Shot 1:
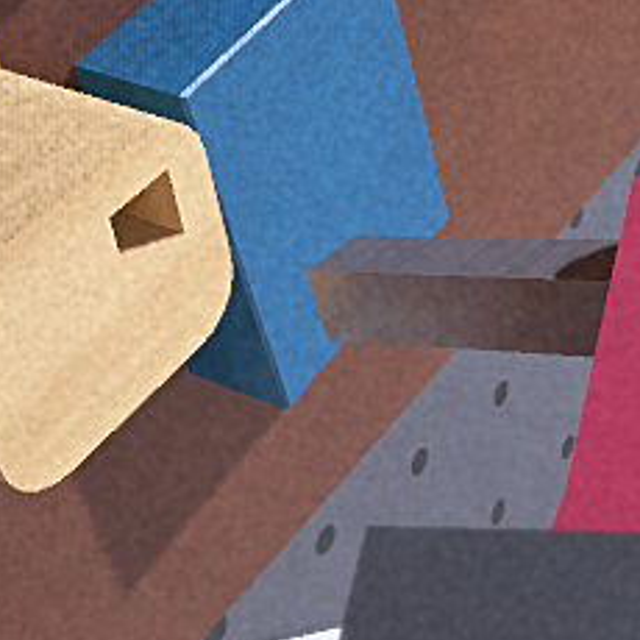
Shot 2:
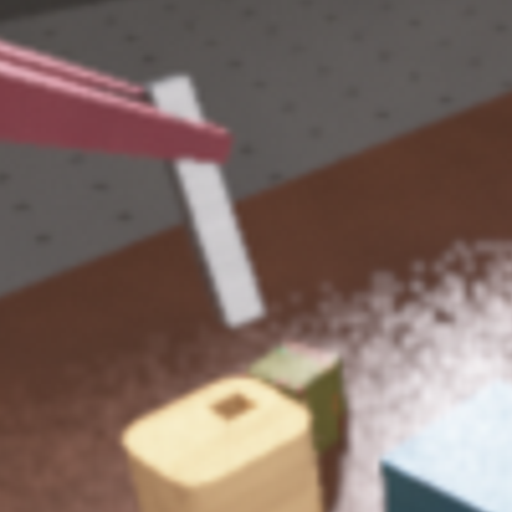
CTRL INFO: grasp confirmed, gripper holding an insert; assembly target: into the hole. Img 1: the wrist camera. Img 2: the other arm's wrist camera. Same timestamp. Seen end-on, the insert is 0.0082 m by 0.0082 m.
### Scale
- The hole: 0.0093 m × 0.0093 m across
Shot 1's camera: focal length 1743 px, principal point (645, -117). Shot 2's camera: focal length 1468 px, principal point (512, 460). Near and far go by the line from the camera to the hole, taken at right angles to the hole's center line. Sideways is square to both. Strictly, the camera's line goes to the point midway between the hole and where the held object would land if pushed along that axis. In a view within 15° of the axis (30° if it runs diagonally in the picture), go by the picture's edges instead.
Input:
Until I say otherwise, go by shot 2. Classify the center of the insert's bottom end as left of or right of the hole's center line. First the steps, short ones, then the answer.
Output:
Leading end at (240, 317), hole at (233, 406)
Gap along the axis ≈ 23.9 mm
Pushed straight in, it lands at (254, 405)
Its miss has a component of 21.7 px right
Scale that way ≈ 4.36 px/mm
Offset = 21.7 / 4.36 = 5.0 mm
Answer: right
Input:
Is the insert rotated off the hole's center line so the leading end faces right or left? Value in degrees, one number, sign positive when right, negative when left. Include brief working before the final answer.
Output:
Leading end at (240, 317)
50 mm back along its center line: (167, 95)
If it were straight, that would be at (204, 104)
The difference has a component of 35.2 px left
At about 4.92 px/mm, that's 35.2 / 4.92 = 7.2 mm
Its back end leans asin(7.2 / 50) = 8° that way, so its leading end points right
Answer: 8
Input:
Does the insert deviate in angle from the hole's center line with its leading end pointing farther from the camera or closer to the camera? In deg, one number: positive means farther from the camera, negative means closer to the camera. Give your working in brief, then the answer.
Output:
If it were straight, the insert would be seen about 60° from end-on
It's seen about 75° from end-on
Its back end leans 75 - 60 = 15° farther from the camera, so its leading end points closer to the camera
Answer: -15
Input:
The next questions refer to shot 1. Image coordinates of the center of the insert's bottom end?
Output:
(342, 287)
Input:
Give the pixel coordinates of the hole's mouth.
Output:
(148, 225)
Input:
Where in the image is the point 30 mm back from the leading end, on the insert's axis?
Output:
(560, 295)
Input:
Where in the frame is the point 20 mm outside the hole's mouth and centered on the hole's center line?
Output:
(287, 273)
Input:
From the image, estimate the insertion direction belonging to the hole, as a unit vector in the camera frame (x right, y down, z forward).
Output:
[-0.87, -0.17, 0.46]
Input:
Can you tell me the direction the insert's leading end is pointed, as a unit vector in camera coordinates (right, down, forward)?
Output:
[-0.82, 0.10, 0.57]
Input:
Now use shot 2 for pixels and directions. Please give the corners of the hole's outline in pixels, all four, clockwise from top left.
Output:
(204, 407), (237, 390), (261, 405), (228, 422)
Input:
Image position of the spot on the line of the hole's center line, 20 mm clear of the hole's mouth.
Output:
(219, 332)
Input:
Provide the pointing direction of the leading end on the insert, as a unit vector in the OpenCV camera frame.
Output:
[0.23, 0.89, 0.39]
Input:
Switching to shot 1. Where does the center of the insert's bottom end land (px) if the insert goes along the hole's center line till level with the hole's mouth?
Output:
(176, 230)
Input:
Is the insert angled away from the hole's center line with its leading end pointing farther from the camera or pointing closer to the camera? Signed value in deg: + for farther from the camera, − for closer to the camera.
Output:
13
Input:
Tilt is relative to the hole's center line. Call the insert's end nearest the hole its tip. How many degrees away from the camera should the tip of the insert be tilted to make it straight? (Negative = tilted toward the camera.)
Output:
-13°
